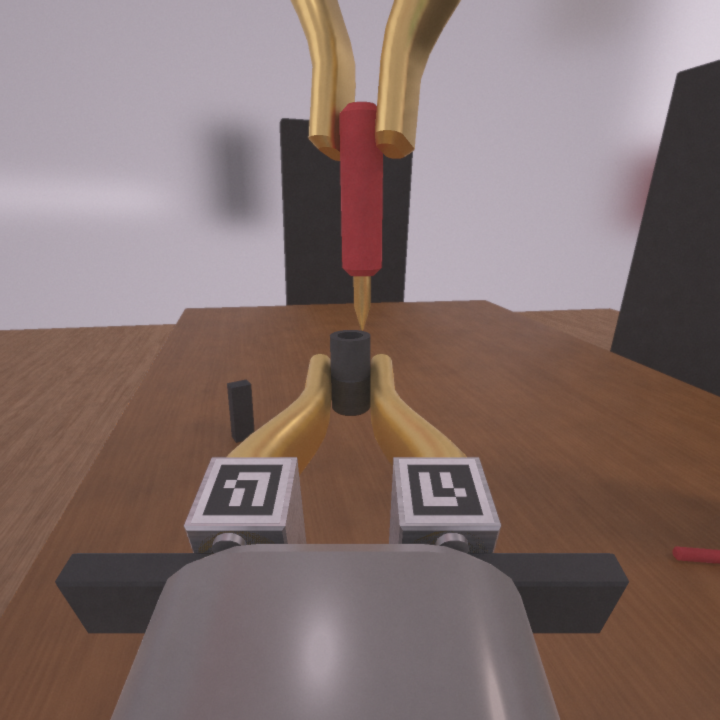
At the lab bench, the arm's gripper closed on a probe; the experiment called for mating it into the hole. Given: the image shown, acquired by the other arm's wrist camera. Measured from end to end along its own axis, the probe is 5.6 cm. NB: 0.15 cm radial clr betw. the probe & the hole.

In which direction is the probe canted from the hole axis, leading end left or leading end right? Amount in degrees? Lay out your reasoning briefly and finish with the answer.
Leading end at [362, 329]
50 mm back along its center line: [361, 134]
If it were straight, that would be at [361, 134]
The difference has a component of 0.1 px left
At about 4.04 px/mm, that's 0.1 / 4.04 = 0.0 mm
Its back end leans asin(0.0 / 50) = 0° that way
=> 0°

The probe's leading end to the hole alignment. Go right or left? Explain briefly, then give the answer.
Leading end at [362, 329], hole at [350, 335]
Gap along the axis ≈ 2.5 mm
Pushed straight in, it lands at [362, 338]
Its miss has a component of 12.1 px right
Scale that way ≈ 3.41 px/mm
Offset = 12.1 / 3.41 = 3.5 mm
=> left

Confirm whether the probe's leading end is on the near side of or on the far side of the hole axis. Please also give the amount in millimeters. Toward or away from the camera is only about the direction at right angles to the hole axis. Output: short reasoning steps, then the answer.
Leading end at [362, 329], hole at [350, 335]
Gap along the axis ≈ 2.5 mm
Pushed straight in, it lands at [362, 338]
Its miss has a component of 3.0 px to the near side
Scale that way ≈ 0.97 px/mm
Offset = 3.0 / 0.97 = 3.1 mm
=> 3.1 mm to the near side
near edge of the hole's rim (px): [350, 339]
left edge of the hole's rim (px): [337, 335]
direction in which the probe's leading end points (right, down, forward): [0.01, 0.94, 0.35]
